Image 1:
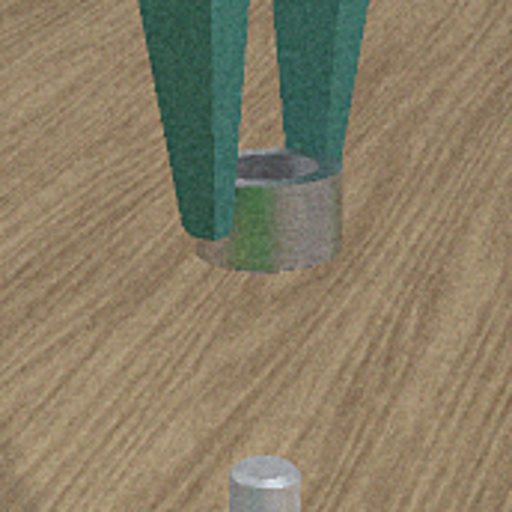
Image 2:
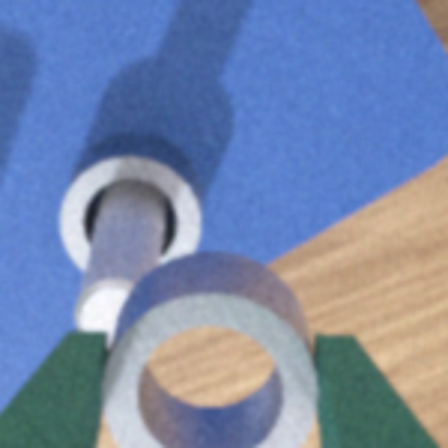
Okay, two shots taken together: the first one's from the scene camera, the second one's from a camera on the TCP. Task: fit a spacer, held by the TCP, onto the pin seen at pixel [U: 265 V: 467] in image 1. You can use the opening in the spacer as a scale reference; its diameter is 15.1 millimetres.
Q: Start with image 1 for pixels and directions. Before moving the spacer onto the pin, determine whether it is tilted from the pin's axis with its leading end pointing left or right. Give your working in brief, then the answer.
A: Leading end at (268, 250)
10 mm back along its center line: (268, 187)
If it were straight, that would be at (270, 187)
The difference has a component of 2.7 px left
At about 6.79 px/mm, that's 2.7 / 6.79 = 0.4 mm
Its tail end leans asin(0.4 / 10) = 2° that way, so its leading end points right
Answer: Right
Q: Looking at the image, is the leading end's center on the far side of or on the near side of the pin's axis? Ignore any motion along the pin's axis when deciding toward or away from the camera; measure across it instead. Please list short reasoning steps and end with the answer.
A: Image 1: leading end at (268, 250), pin at (265, 467)
Image 2: leading end at (211, 343), pin at (113, 318)
Let g be the gap along the axis, d the offset away from image 1's camera, and s the offset to the right in image 1
s ≈ -0.9 mm
In image 1 it looks 33.0 mm out along the axis: 0.91 g + 0.42 d = 33.0
In image 2 it looks 1.0 mm out along the axis: 0.43 g - 0.64 d + 0.64 s = 1.0
Solving: g = 28.5 mm, d = 16.7 mm
Answer: Far side
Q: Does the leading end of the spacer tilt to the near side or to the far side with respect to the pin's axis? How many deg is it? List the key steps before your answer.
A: If it were straight, the spacer would be seen about 71° from end-on
It's seen about 73° from end-on
Its tail end leans 73 - 71 = 2° to the far side, so its leading end points to the near side
Answer: 2° to the near side
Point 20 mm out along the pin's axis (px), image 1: (270, 343)
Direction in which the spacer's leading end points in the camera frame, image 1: [0.08, 0.93, 0.35]
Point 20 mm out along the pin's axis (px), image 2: (101, 390)
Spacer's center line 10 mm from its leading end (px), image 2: (210, 382)
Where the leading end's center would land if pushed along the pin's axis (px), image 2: (213, 246)
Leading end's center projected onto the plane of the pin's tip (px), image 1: (261, 422)
